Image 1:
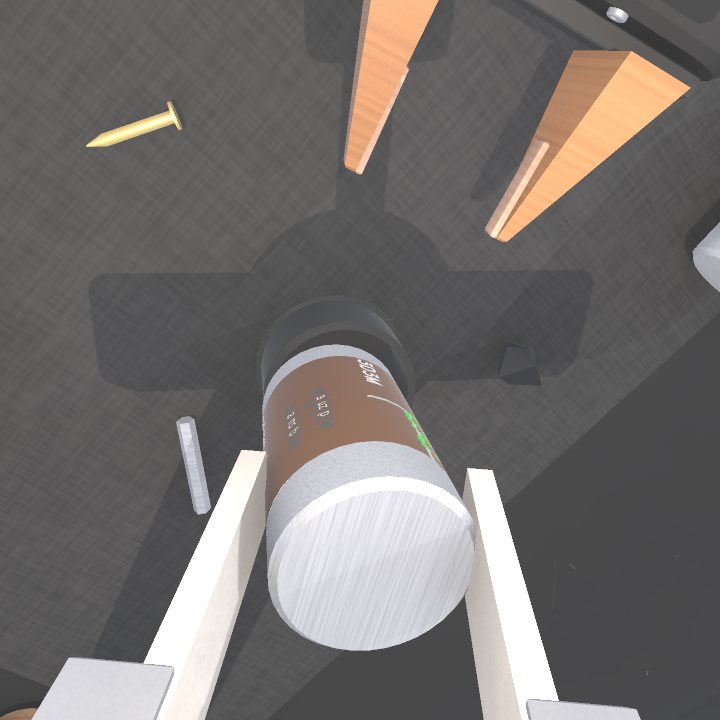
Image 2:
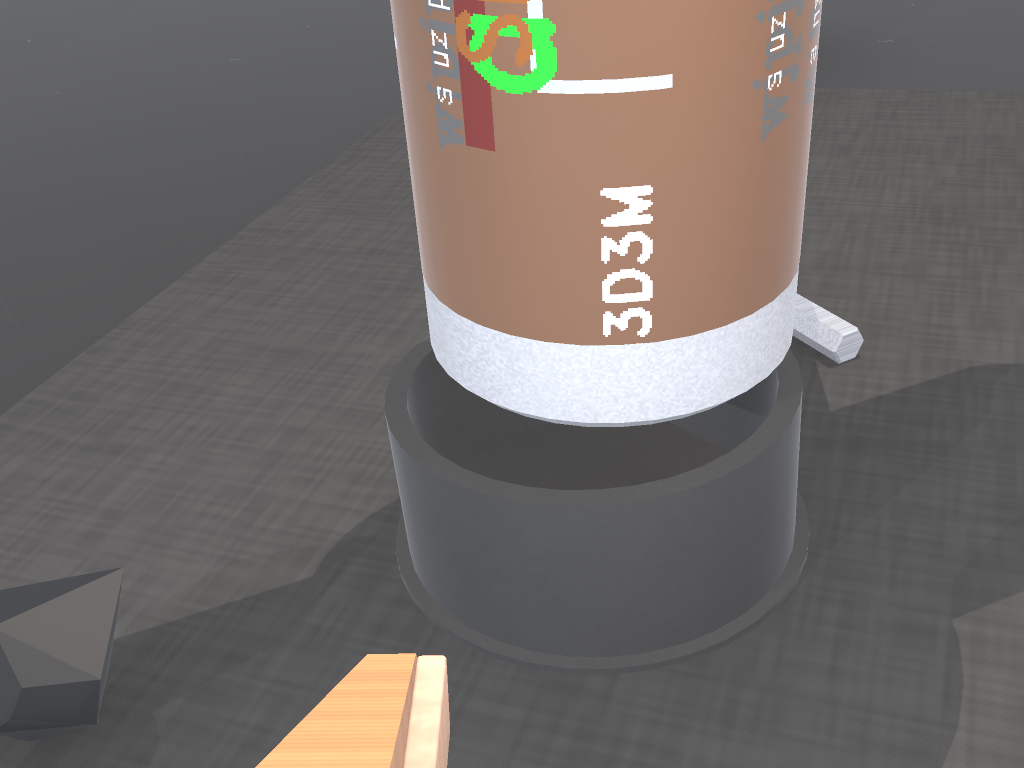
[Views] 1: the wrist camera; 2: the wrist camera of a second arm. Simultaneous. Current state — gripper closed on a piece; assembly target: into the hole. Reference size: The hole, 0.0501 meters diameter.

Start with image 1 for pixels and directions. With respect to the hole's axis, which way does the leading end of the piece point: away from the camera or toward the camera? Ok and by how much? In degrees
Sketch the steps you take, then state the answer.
If it were straight, the piece would be seen about 29° from end-on
It's seen about 27° from end-on
Its back end leans 29 - 27 = 2° toward the camera, so its leading end points away from the camera
Final answer: Away, 2°

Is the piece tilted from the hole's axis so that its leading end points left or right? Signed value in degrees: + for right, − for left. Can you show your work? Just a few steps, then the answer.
Leading end at (331, 406)
50 mm back along its center line: (353, 486)
If it were straight, that would be at (356, 491)
The difference has a component of 1.4 px left
At about 3.61 px/mm, that's 1.4 / 3.61 = 0.4 mm
Its back end leans asin(0.4 / 50) = 0° that way
Final answer: 0

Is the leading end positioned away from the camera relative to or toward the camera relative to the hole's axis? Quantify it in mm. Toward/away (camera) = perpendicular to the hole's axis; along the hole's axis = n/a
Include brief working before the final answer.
Image 1: leading end at (331, 406), hole at (341, 394)
Image 2: leading end at (609, 333), hole at (589, 378)
Let g be the gap along the axis, d the offset away from image 1's camera, and s the offset to the right in image 1
s ≈ -4.9 mm
In image 1 it looks 2.9 mm out along the axis: 0.48 g + 0.88 d + 0.02 s = 2.9
In image 2 it looks 6.0 mm out along the axis: 0.85 g + 0.39 d - 0.34 s = 6.0
Solving: g = 4.7 mm, d = 0.8 mm
Final answer: Away, 0.8 mm

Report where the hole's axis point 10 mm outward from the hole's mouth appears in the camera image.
(345, 407)

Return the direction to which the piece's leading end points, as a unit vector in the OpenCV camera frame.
[-0.17, -0.37, 0.91]

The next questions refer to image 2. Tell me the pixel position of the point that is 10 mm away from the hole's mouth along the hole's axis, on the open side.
(585, 313)

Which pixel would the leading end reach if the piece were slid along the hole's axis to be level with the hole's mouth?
(610, 362)

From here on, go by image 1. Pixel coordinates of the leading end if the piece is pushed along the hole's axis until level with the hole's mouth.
(329, 400)

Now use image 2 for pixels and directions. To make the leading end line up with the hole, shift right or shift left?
Left

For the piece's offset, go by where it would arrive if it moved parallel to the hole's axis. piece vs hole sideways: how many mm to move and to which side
3.0 mm, left

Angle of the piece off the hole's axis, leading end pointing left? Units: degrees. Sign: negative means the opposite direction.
+2

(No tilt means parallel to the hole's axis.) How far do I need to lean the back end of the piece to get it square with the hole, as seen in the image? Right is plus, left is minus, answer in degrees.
-2°
